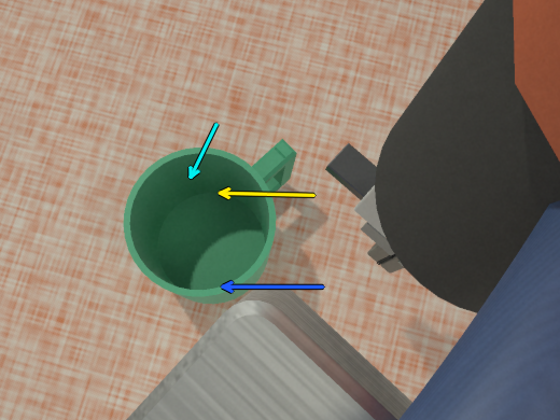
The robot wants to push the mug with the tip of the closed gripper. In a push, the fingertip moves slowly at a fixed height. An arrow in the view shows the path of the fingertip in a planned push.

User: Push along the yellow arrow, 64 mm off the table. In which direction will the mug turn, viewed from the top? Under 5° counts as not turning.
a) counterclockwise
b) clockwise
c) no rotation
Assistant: a

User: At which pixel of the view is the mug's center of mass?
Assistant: [214, 230]

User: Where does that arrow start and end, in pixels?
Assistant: From [313, 195] to [220, 193]
